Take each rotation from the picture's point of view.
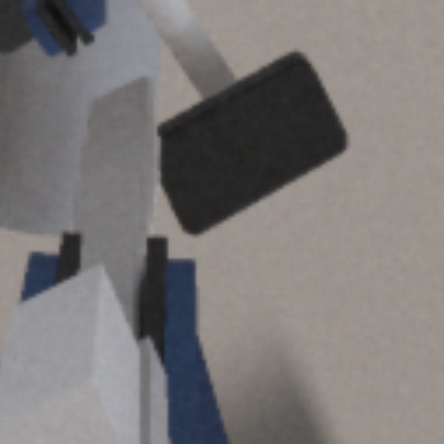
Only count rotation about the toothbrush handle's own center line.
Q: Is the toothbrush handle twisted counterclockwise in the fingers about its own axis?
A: yes
